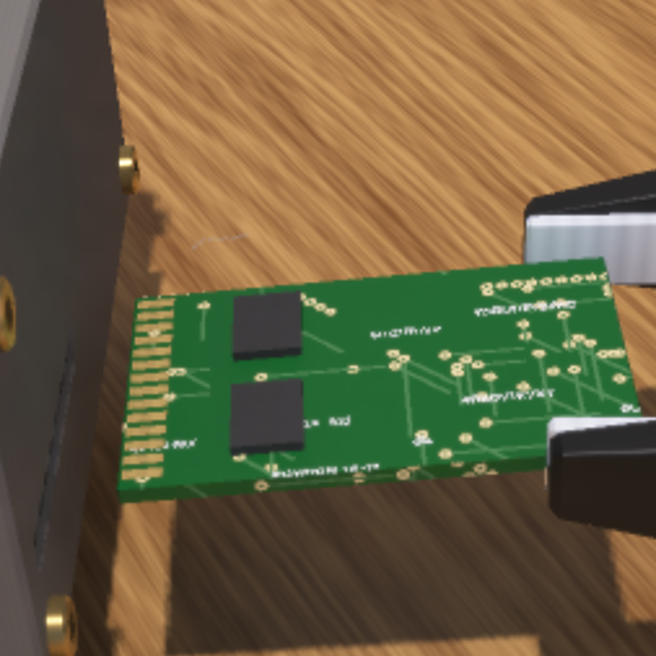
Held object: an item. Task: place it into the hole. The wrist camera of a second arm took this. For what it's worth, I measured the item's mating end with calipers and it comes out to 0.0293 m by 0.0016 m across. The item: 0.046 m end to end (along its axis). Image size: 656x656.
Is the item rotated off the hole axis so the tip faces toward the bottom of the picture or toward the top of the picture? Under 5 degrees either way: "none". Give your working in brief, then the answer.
Tip at (127, 395)
30 mm back along its center line: (449, 367)
If it were straight, that would be at (449, 379)
The difference has a component of 11.5 px toward the top of the picture
At about 10.88 px/mm, that's 11.5 / 10.88 = 1.1 mm
Its rear end leans asin(1.1 / 30) = 2° that way, so its tip points toward the bottom of the picture
Answer: none
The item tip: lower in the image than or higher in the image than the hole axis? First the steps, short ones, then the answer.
Tip at (127, 395), hole at (56, 443)
Gap along the axis ≈ 5.9 mm
Pushed straight in, it lands at (64, 398)
Its miss has a component of 45.3 px toward the top of the picture
Scale that way ≈ 10.87 px/mm
Offset = 45.3 / 10.87 = 4.2 mm
Answer: Higher
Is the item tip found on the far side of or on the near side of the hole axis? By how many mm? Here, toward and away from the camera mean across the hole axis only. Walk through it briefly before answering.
Tip at (127, 395), hole at (56, 443)
Gap along the axis ≈ 5.9 mm
Pushed straight in, it lands at (64, 398)
Its miss has a component of 10.9 px to the far side
Scale that way ≈ 1.87 px/mm
Offset = 10.9 / 1.87 = 5.8 mm
Answer: 5.8 mm to the far side
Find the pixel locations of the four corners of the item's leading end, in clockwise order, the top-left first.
(134, 298), (137, 311), (119, 504), (116, 490)
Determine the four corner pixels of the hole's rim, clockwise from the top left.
(70, 337), (74, 356), (39, 564), (35, 544)
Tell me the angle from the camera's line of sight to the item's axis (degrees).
82
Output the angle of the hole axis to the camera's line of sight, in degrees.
80
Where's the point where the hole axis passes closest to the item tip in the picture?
(121, 440)
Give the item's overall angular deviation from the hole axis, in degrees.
2
